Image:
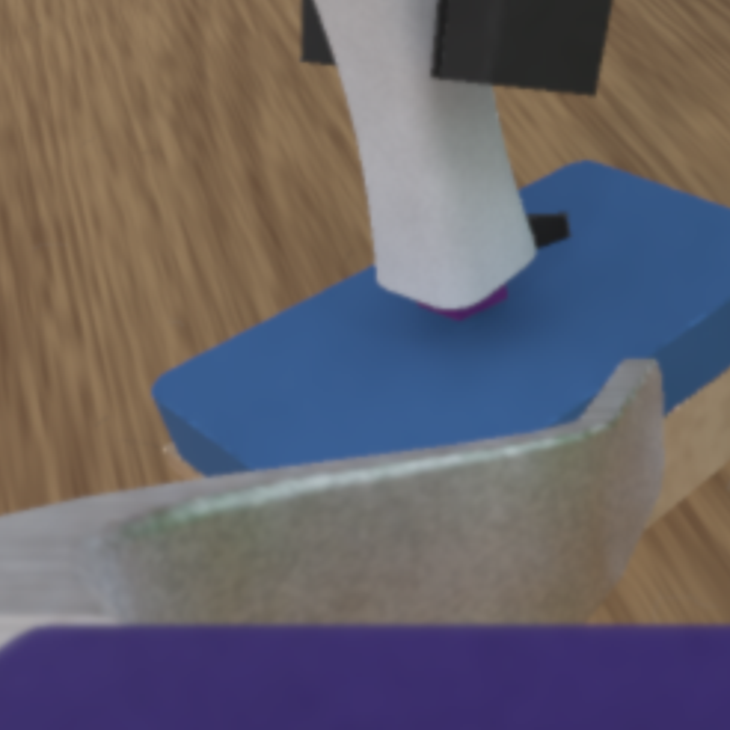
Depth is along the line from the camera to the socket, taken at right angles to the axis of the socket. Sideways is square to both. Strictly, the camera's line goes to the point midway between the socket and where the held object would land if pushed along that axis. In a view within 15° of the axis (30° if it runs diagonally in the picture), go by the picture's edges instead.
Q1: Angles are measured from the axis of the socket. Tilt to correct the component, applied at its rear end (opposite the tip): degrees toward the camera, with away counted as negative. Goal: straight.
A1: -5°
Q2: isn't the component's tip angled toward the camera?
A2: no
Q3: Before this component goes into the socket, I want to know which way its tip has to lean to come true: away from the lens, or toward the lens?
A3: Toward the lens
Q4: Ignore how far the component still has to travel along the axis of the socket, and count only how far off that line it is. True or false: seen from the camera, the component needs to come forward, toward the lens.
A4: False
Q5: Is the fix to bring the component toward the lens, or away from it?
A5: Away from the lens, 19.8 mm.
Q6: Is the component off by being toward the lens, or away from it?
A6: Toward the lens, 19.8 mm.
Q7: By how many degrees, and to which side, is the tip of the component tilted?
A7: 3° to the left
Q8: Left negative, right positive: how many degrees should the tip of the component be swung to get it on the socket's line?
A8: 3°
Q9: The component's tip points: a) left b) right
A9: a
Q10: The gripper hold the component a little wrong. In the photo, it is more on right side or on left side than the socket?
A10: Left side
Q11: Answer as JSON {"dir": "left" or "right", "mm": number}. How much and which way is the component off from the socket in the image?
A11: {"dir": "left", "mm": 11.5}
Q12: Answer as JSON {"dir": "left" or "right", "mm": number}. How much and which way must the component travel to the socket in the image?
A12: {"dir": "right", "mm": 11.5}
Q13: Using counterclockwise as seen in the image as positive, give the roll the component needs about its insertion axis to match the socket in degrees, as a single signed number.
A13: -11
